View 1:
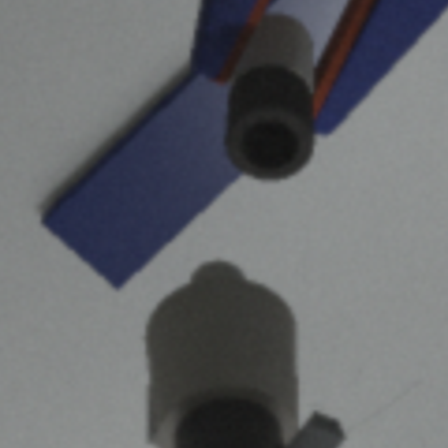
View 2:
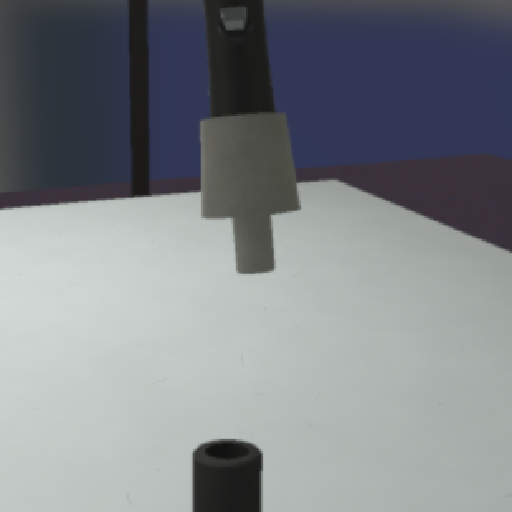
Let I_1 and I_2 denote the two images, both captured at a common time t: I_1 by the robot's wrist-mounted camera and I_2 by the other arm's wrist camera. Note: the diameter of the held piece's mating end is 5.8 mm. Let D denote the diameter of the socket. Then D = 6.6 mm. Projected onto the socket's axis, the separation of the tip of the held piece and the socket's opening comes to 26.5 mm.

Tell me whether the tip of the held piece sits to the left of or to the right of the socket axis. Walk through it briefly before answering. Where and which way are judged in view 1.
Tip at (217, 281), socket at (269, 145)
Gap along the axis ≈ 26.5 mm
Pushed straight in, it lands at (228, 144)
Its miss has a component of 41.5 px to the left
Scale that way ≈ 8.73 px/mm
Offset = 41.5 / 8.73 = 4.8 mm
=> left

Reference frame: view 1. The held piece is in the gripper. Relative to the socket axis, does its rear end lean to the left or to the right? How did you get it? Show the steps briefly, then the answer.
Tip at (217, 281)
20 mm back along its center line: (226, 417)
If it were straight, that would be at (207, 413)
The difference has a component of 19.7 px to the right
At about 11.08 px/mm, that's 19.7 / 11.08 = 1.8 mm
Its rear end leans asin(1.8 / 20) = 5° that way, so its tip points to the left
=> right
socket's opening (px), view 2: (227, 450)
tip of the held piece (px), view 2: (256, 270)
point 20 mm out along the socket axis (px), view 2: (227, 316)
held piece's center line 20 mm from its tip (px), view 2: (244, 136)
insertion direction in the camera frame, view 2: [-0.01, 1.00, 0.05]
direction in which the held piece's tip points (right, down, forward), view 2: [0.08, 0.99, 0.08]
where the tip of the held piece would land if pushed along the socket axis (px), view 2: (254, 445)

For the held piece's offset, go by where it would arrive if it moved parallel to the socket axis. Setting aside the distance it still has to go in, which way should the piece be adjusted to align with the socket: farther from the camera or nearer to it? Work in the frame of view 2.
Nearer
